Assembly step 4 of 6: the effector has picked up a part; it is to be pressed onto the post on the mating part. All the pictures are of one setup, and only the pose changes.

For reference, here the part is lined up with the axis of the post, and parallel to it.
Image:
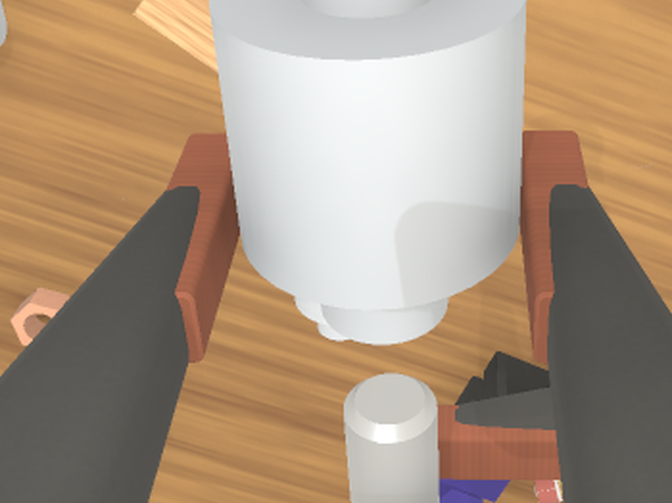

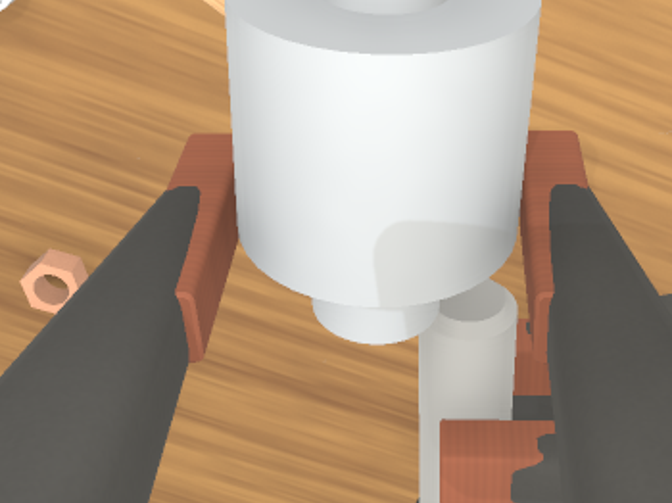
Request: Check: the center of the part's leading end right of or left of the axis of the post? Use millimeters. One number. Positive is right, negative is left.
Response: -14.6

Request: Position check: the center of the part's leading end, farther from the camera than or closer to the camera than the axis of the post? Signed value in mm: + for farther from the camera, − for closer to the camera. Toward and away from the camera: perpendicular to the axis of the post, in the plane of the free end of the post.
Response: -2.2
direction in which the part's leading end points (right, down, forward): [-0.03, 0.87, 0.50]
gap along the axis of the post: 0.6 mm

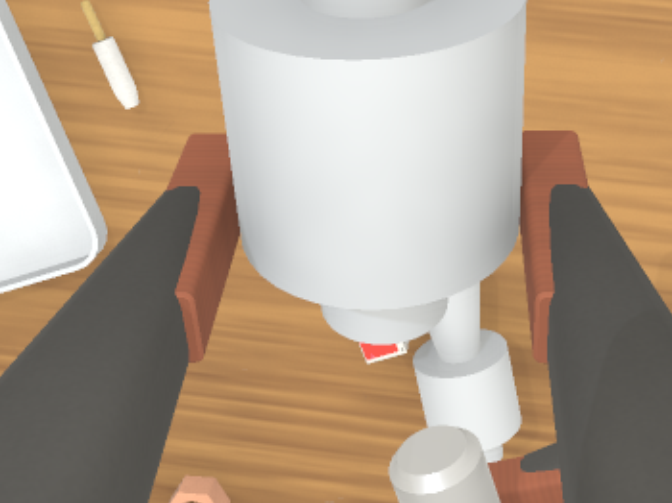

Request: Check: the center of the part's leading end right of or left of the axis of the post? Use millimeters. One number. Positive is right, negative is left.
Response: 0.9

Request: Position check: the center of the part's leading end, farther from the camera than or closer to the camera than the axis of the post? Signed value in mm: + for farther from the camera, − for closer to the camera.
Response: 3.2
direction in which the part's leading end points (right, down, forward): [0.03, 0.86, 0.51]
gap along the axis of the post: 26.6 mm

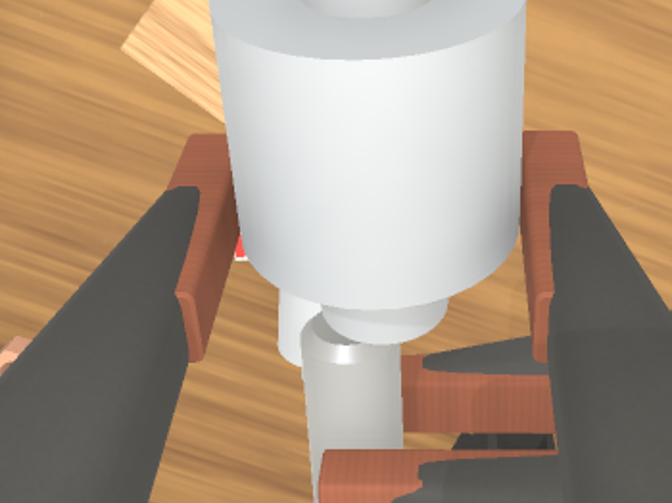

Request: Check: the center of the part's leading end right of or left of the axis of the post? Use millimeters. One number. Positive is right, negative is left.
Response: 5.8

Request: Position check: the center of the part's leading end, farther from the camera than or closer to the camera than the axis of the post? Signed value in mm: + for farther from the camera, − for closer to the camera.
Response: -0.5
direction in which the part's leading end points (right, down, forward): [0.03, 0.86, 0.51]
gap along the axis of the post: 3.7 mm

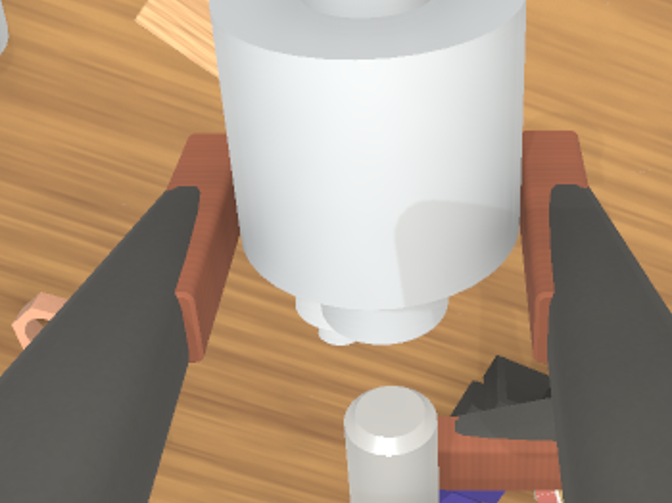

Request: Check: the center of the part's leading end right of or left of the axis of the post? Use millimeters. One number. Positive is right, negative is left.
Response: 0.1

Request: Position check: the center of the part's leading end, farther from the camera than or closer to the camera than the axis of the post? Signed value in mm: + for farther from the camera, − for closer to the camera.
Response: 0.0
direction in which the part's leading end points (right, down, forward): [0.03, 0.86, 0.51]
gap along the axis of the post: 23.5 mm

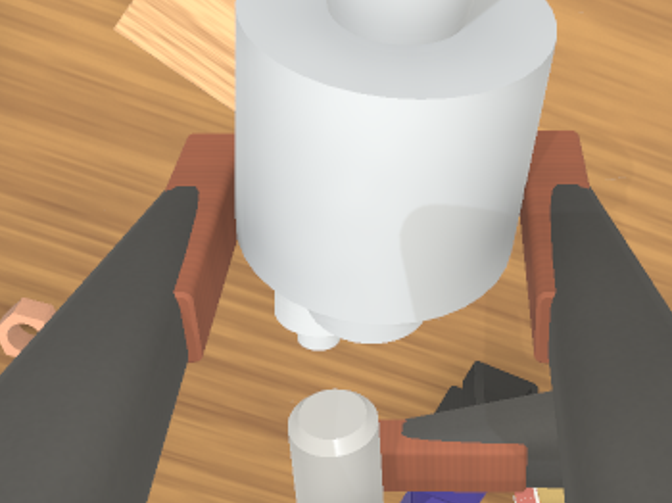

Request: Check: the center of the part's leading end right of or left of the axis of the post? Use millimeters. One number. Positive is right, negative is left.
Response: 7.3

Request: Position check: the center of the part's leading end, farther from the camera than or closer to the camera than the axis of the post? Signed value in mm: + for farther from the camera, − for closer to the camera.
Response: -1.7
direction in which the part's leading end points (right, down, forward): [-0.09, 0.80, 0.59]
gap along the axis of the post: 26.2 mm

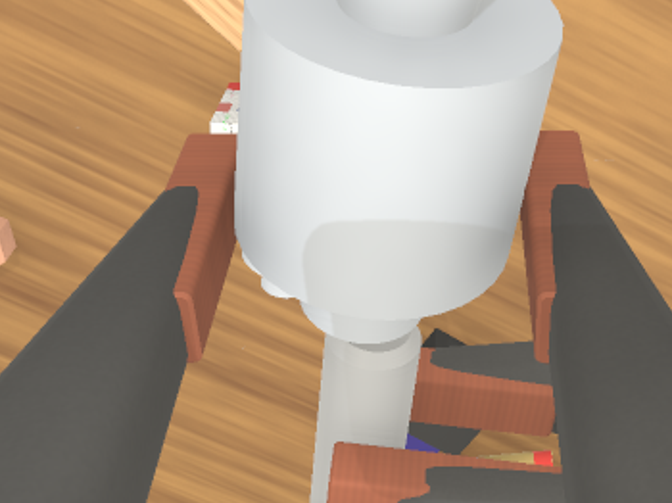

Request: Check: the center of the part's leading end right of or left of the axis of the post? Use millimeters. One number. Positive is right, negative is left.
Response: -2.6

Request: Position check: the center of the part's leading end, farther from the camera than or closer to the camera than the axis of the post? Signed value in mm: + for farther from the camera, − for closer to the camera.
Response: -1.2
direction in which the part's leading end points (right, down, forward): [-0.13, 0.82, 0.56]
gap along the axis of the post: 6.5 mm

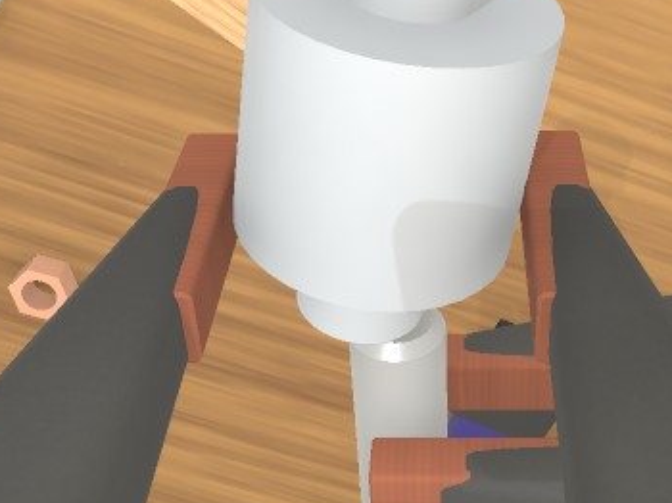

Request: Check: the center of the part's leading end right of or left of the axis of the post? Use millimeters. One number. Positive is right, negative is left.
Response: -5.7

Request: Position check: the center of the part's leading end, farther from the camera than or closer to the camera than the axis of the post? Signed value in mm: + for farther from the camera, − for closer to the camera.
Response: -1.4
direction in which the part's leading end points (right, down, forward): [-0.14, 0.85, 0.51]
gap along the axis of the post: 5.1 mm
